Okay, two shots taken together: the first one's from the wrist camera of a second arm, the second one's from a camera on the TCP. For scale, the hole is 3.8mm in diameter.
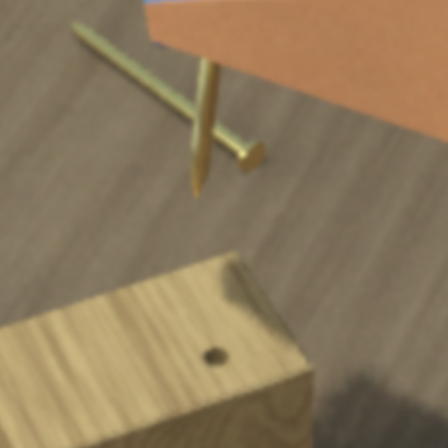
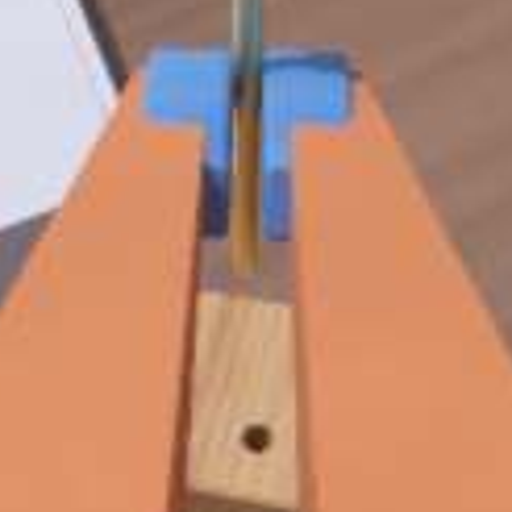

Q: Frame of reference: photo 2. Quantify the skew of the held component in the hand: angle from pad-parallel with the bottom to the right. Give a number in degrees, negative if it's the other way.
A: 0

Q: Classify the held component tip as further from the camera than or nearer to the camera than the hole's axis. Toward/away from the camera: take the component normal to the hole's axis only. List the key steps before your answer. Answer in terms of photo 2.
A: Photo 2: bottom at (245, 277), hole at (257, 438)
Photo 1: bottom at (196, 196), hole at (215, 357)
Let g be the gap along the axis, d the offset away from photo 2's camera, and s the offset to the right in photo 2
s ≈ 3.3 mm
In photo 2 it looks 16.5 mm out along the axis: 0.48 g + 0.88 d - 0.02 s = 16.5
In photo 1 it looks 21.4 mm out along the axis: 0.69 g + 0.45 d + 0.56 s = 21.4
Solving: g = 24.9 mm, d = 5.2 mm
=> further

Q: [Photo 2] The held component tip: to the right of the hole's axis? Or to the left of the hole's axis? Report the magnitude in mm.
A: right, 3.3 mm

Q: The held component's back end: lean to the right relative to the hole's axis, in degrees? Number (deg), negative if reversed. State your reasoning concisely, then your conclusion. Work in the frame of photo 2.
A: Bottom at (245, 277)
30 mm back along its center line: (248, 95)
If it were straight, that would be at (201, 100)
The difference has a component of 46.1 px to the right
At about 10.56 px/mm, that's 46.1 / 10.56 = 4.4 mm
Its back end leans asin(4.4 / 30) = 8° that way, so its bottom points to the left
=> 8
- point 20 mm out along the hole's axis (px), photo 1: (214, 252)
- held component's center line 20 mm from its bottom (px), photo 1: (210, 67)
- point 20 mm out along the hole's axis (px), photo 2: (233, 350)
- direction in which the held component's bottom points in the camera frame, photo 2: [-0.02, 0.71, 0.70]
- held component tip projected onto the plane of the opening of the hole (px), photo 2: (273, 391)
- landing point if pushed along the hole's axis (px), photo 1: (199, 326)

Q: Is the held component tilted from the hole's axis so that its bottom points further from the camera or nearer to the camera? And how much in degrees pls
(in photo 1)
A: nearer, 6 degrees

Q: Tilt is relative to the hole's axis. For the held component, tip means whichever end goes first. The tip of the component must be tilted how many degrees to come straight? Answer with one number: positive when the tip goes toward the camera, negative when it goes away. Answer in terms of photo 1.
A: -6°
